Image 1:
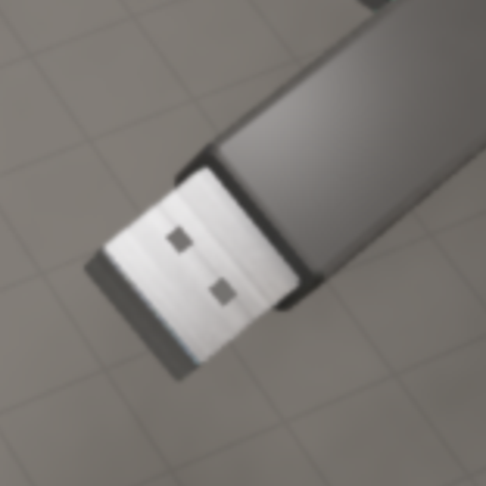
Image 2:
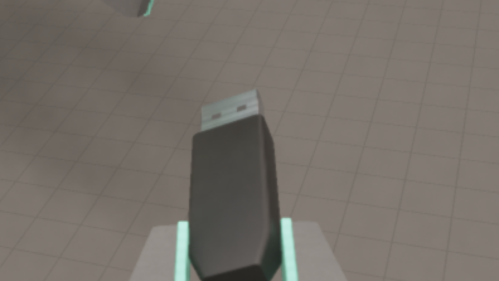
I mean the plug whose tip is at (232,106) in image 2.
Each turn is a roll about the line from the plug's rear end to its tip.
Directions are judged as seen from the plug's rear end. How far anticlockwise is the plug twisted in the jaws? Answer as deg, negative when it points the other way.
18

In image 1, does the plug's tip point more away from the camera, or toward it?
Toward

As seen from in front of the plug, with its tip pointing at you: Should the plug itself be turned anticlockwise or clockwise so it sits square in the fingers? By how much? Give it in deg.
18 degrees anticlockwise
